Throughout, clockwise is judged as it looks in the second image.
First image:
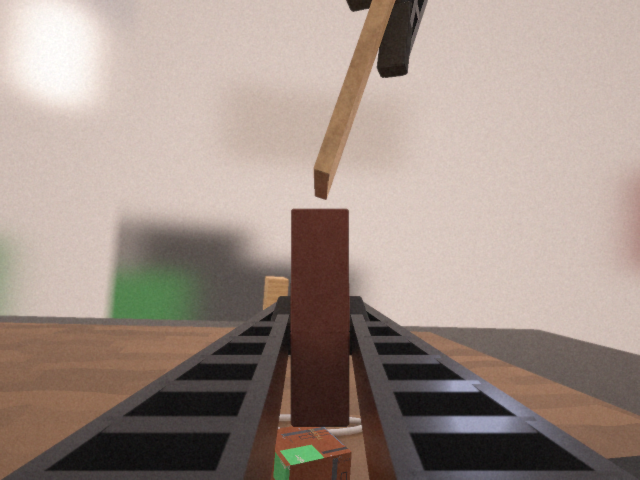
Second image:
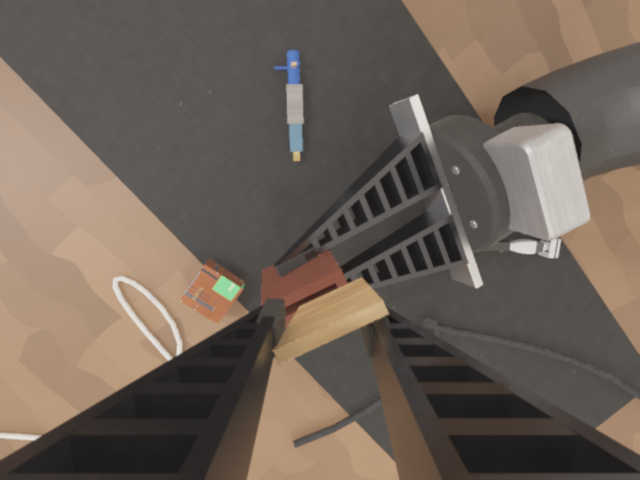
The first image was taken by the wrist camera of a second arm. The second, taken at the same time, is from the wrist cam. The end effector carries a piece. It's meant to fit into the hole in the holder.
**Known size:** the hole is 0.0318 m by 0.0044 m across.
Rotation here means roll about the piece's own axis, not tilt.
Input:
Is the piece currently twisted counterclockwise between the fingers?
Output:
Yes
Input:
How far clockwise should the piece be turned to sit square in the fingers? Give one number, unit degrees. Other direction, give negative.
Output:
25
